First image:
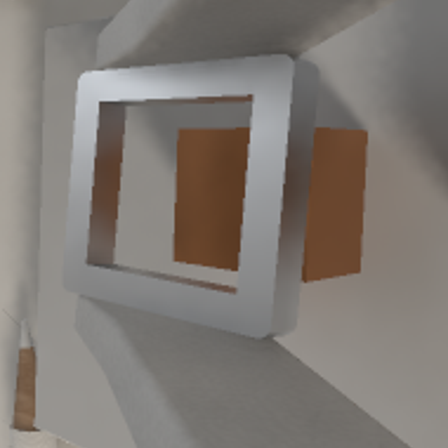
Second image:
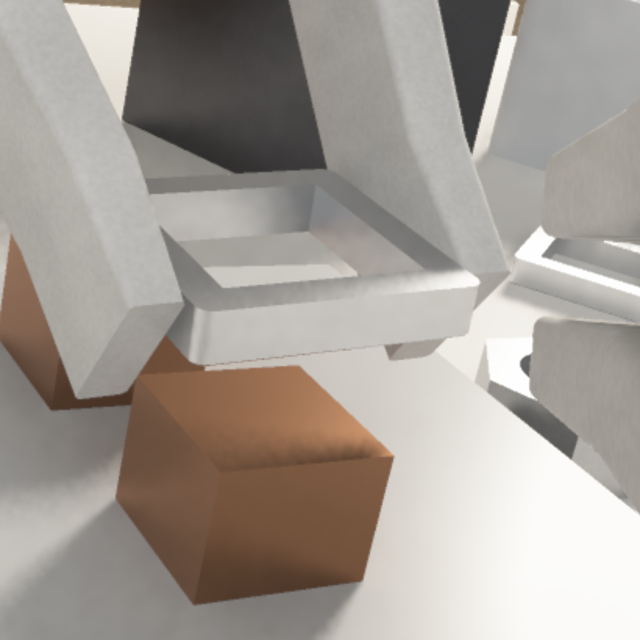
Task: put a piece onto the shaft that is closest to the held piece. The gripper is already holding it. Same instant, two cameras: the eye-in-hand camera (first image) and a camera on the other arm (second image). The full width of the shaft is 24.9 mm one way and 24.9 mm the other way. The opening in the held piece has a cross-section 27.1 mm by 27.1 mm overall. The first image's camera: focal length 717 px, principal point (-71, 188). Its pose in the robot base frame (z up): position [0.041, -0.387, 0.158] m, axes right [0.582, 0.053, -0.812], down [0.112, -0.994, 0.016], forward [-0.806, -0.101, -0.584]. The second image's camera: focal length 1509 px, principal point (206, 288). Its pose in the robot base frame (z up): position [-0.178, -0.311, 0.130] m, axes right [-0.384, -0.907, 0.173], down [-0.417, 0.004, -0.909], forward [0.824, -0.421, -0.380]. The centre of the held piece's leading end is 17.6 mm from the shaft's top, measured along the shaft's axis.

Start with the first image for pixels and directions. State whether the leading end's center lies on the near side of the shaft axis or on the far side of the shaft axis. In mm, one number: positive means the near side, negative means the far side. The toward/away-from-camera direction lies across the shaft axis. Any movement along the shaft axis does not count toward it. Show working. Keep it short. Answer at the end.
The first image: leading end at (188, 190), shaft at (237, 199)
The second image: leading end at (266, 282), shaft at (262, 414)
Let g be the gap along the axis, d the offset away from the first image's camera, and s the offset downward in the first image
s ≈ -1.8 mm
In the first image it looks 6.9 mm out along the axis: 0.52 g + 0.86 d + 0.01 s = 6.9
In the second image it looks 16.1 mm out along the axis: 0.89 g - 0.35 d + 0.28 s = 16.1
Solving: g = 17.6 mm, d = -2.6 mm
Answer: 2.6
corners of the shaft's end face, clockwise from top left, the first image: (177, 128), (313, 126), (306, 282), (172, 261)
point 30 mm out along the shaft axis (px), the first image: (124, 204)
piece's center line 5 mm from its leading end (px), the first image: (168, 189)
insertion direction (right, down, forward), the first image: [0.81, -0.02, 0.58]
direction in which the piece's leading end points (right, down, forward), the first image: [0.82, 0.05, 0.58]
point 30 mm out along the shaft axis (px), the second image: (309, 196)
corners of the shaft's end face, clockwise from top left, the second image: (136, 374), (298, 365), (394, 455), (220, 472)
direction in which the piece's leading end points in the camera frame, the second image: [-0.12, 0.90, 0.42]
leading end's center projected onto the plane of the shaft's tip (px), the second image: (240, 406)
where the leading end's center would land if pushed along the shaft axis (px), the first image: (250, 188)
